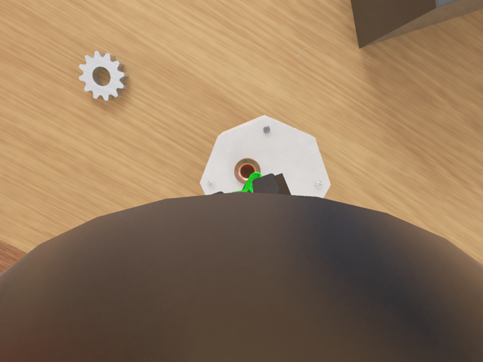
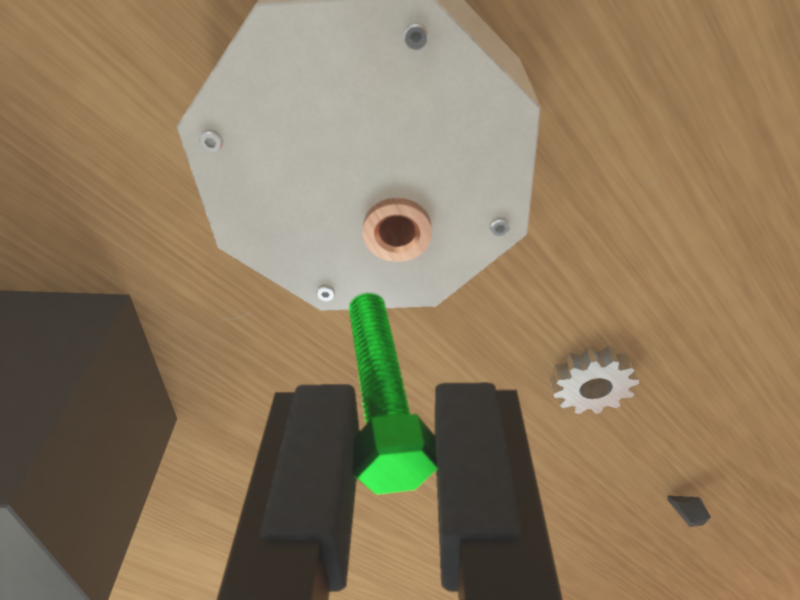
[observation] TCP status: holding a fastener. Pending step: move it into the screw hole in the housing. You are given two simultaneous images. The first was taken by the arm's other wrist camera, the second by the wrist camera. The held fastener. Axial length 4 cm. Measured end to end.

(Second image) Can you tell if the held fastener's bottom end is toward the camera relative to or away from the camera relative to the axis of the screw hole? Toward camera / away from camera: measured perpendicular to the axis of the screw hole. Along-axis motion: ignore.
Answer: away

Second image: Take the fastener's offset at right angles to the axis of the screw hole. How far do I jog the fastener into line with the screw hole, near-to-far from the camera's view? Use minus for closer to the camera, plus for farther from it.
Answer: -0.9 mm

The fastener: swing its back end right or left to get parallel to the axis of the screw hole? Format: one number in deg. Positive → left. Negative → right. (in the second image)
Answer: 10
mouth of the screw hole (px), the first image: (247, 171)
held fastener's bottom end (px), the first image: (256, 178)
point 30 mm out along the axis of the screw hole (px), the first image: (246, 185)
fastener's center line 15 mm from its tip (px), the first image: (251, 188)
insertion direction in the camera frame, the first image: [0.04, -0.27, 0.96]
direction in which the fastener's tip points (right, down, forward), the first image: [0.21, -0.32, 0.92]
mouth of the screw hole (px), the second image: (397, 234)
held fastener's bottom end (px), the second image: (366, 305)
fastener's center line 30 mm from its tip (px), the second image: (388, 422)
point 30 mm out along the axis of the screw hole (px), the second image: (394, 319)
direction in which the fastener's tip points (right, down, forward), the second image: [-0.17, -0.65, 0.74]
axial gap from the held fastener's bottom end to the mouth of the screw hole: 25.4 mm
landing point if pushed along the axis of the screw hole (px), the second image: (372, 235)
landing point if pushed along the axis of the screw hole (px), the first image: (255, 168)
